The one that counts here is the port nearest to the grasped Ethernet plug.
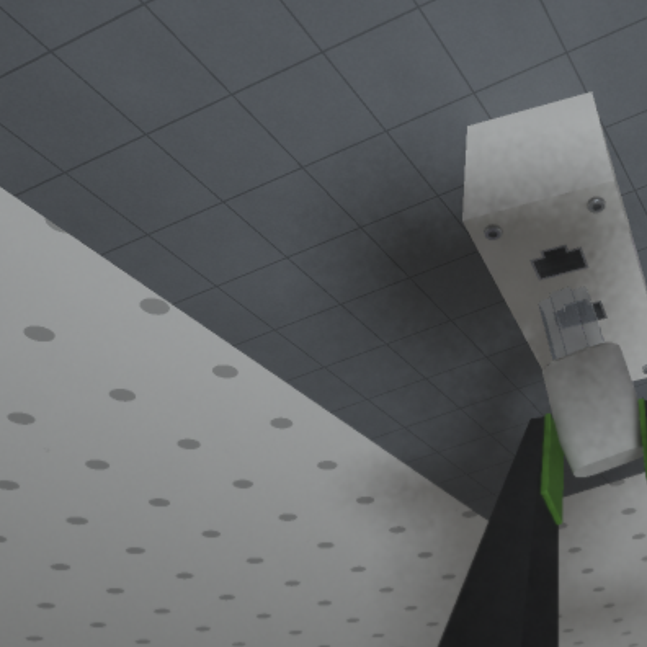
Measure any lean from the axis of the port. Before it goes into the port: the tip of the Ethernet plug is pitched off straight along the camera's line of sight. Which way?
Toward the lens

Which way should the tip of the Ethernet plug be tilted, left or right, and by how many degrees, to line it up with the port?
Right, 9 degrees

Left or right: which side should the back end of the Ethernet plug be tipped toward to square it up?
Left

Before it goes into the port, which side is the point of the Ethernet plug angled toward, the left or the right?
It's angled toward the left.
